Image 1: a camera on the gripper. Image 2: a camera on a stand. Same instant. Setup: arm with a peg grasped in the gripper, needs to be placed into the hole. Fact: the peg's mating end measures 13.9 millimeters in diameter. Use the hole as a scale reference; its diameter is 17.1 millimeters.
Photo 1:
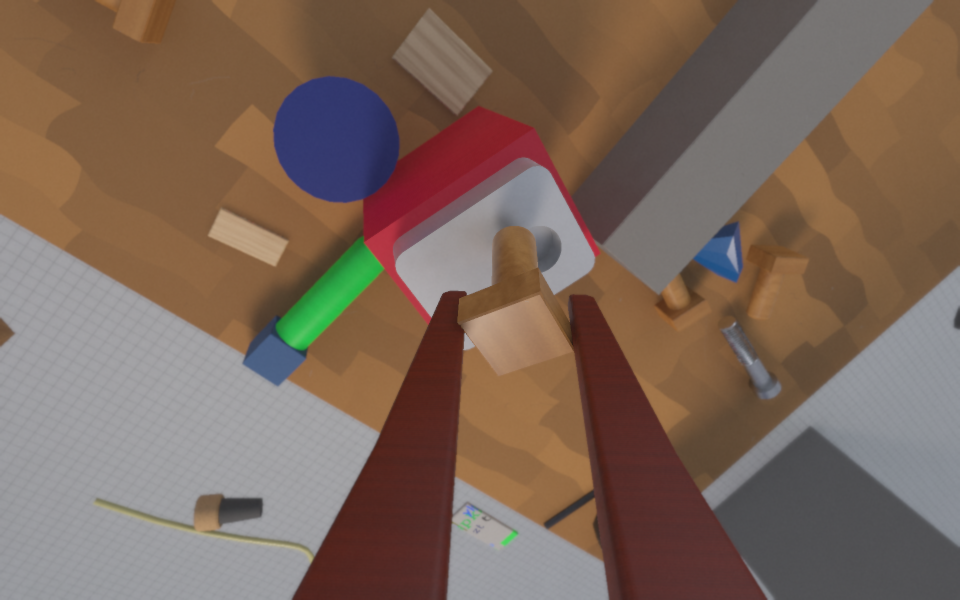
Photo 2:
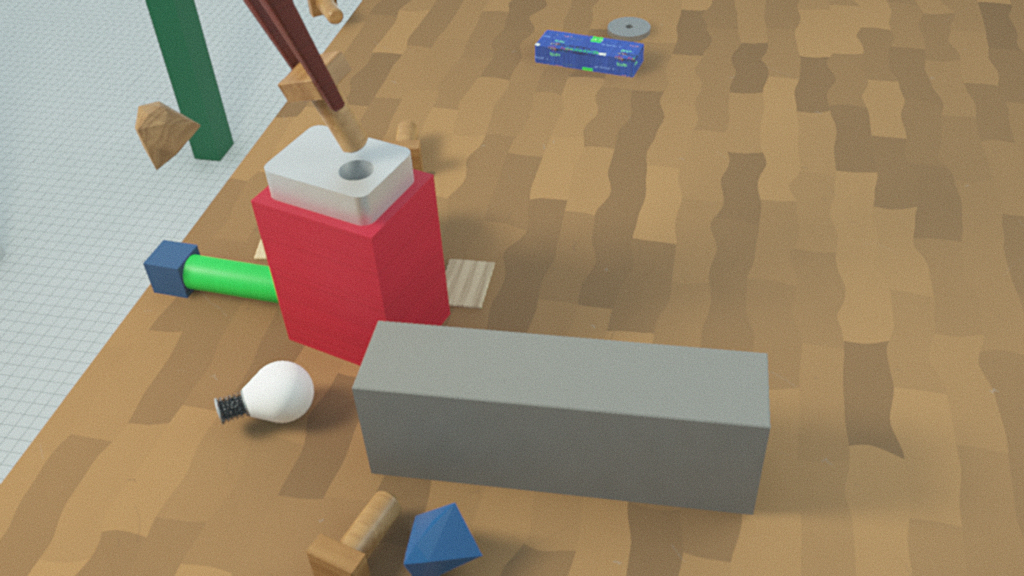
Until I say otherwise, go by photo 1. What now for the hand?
Swing the peg's rear end 13° right and 16° up in the image, pivoting on its leading end. Shift the peg 10.0 mm right and 5.7 mm down in the image. Then guide it straight in.
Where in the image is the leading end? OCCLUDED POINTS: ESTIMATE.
(513, 240)
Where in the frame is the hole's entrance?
(537, 250)
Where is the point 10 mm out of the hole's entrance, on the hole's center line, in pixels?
(546, 260)
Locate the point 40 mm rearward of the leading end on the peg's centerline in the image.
(517, 327)
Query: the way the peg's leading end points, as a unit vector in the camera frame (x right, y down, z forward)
[0.03, -0.65, 0.76]
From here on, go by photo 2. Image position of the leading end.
(357, 146)
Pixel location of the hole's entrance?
(356, 170)
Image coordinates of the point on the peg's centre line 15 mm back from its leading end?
(341, 120)
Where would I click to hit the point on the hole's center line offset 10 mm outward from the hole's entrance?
(353, 152)
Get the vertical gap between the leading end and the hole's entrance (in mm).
5.5 mm
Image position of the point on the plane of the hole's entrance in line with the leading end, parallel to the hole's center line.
(358, 156)
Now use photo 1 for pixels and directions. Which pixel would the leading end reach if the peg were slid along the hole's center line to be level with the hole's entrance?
(509, 235)
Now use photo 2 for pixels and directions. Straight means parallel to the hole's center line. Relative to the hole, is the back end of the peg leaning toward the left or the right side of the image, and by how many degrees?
Toward the left side, 20 degrees
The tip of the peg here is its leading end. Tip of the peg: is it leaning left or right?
Right.
